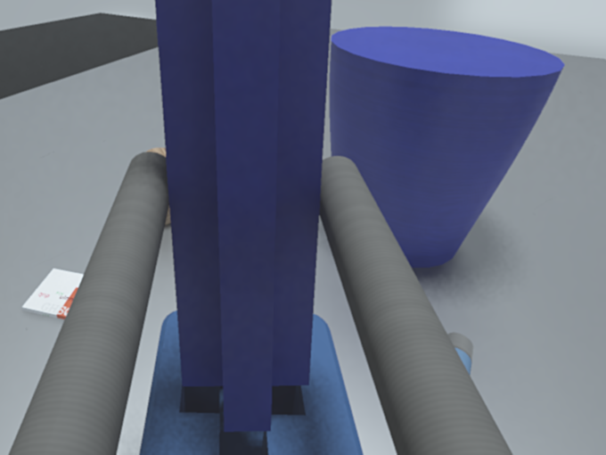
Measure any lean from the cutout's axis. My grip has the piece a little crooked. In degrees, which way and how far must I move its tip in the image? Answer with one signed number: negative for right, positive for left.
3°
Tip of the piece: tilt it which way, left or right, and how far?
3° to the left
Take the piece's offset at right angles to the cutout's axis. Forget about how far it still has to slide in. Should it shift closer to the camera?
No
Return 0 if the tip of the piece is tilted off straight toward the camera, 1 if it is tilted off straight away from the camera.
0
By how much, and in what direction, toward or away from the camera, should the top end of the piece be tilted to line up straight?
5° toward the camera
